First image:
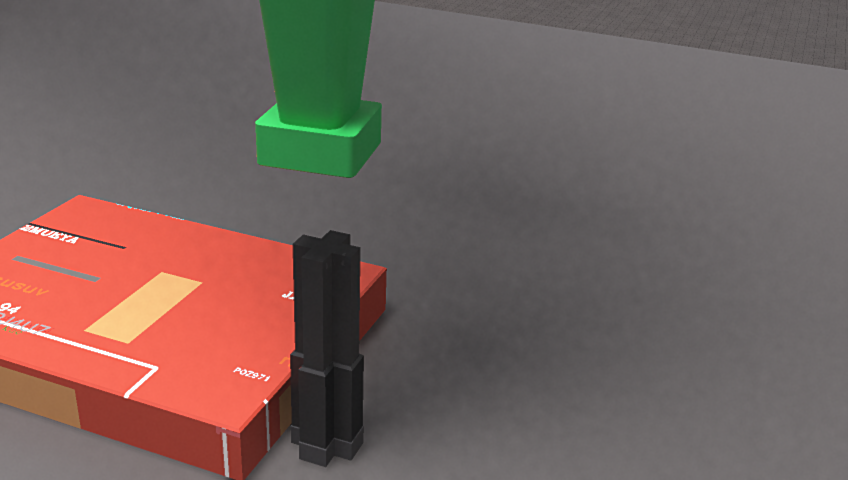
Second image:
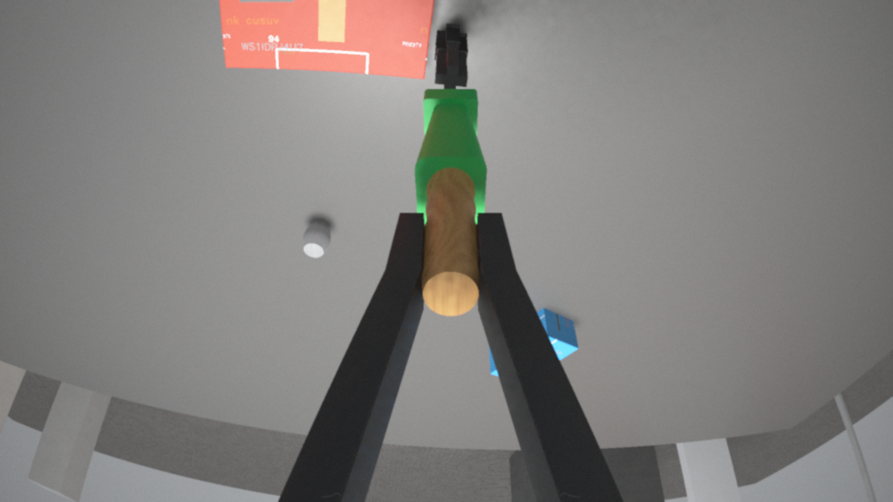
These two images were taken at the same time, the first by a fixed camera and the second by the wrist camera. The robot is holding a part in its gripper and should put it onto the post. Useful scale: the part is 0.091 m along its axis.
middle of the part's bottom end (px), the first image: (320, 153)
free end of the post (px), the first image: (326, 245)
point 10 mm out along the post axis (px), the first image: (326, 203)
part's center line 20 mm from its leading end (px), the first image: (320, 56)
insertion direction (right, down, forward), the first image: [-0.04, 0.88, 0.47]
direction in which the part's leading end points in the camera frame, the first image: [-0.04, 0.88, 0.47]
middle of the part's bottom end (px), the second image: (450, 111)
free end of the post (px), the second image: (451, 80)
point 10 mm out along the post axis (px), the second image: (451, 90)
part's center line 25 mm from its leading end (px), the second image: (450, 145)
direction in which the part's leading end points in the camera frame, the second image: [0.00, -0.72, 0.69]
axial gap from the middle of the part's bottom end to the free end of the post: 22.6 mm
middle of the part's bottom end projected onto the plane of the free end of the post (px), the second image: (450, 85)
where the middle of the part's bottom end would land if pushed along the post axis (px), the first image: (321, 250)

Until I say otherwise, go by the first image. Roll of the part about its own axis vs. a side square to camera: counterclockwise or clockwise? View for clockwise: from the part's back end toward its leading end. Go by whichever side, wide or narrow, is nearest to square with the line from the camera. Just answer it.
clockwise

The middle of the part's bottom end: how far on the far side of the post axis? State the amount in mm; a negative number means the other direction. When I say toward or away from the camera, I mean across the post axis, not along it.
-2.4

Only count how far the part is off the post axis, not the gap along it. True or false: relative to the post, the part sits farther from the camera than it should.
False

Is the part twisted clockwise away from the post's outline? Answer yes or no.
No

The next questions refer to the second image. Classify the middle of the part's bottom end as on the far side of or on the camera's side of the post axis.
far side
